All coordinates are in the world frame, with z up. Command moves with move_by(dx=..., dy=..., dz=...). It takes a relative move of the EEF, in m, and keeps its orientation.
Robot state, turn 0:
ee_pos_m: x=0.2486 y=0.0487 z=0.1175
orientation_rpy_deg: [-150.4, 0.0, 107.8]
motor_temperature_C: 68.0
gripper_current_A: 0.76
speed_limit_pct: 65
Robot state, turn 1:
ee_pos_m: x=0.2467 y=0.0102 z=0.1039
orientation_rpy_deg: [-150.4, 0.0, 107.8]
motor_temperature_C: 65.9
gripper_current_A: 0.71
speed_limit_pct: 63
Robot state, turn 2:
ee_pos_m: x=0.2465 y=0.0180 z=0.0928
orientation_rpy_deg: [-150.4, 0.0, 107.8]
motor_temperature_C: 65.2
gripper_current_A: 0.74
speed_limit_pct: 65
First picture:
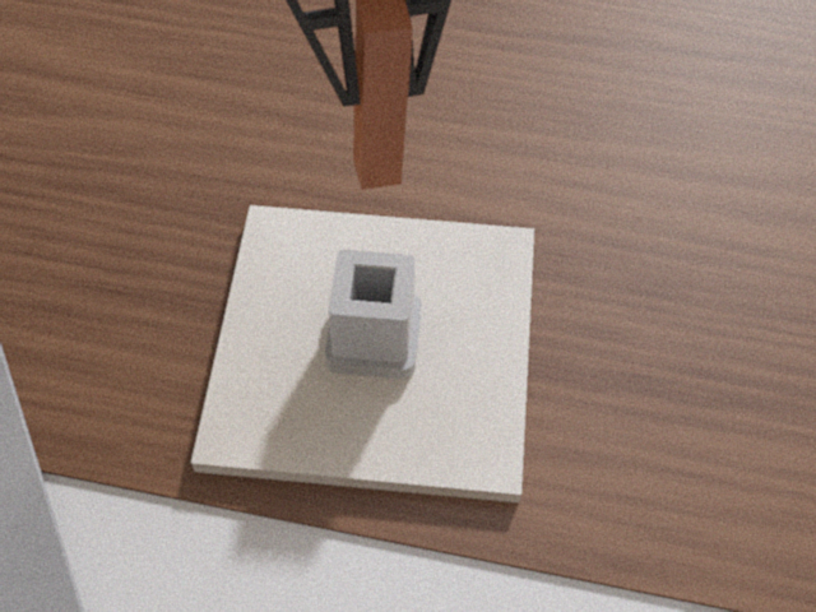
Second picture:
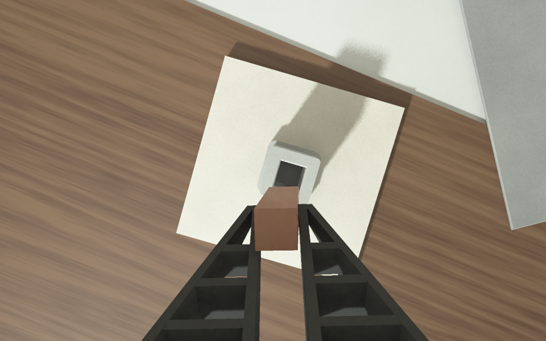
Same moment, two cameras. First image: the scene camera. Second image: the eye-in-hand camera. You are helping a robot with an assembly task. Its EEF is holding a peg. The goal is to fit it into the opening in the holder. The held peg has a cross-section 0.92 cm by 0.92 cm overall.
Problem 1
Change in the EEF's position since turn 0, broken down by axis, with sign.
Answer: x=-0.0021 y=-0.0307 z=-0.0247
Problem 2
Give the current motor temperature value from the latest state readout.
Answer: 65.2 C
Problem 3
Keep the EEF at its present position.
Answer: move_by(dx=0.0000, dy=0.0000, dz=0.0000)
